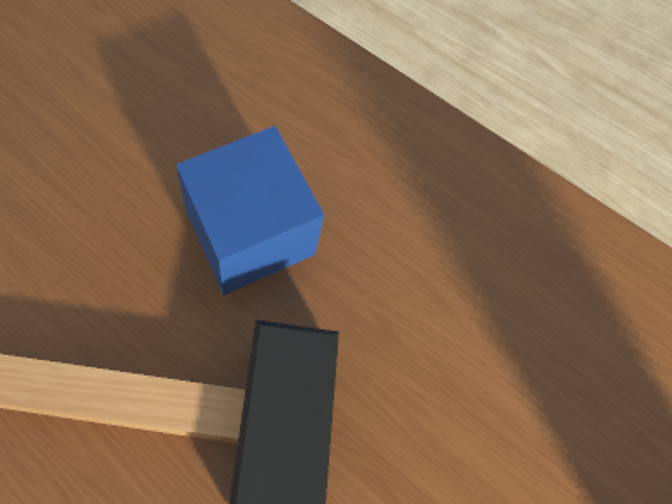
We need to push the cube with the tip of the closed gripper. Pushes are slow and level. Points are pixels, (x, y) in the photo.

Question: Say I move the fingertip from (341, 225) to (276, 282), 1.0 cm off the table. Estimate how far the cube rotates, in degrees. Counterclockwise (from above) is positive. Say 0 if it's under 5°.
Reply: -37
